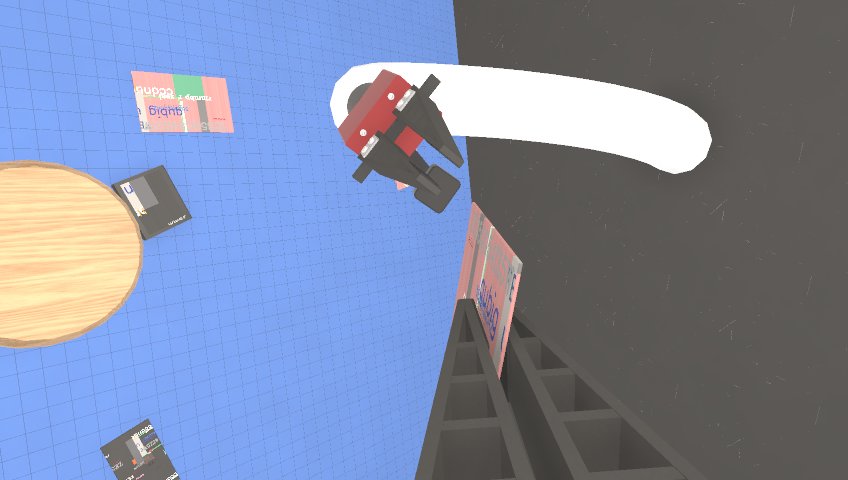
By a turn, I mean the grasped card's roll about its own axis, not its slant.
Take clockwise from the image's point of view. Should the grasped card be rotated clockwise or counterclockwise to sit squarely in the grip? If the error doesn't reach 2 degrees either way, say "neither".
counterclockwise
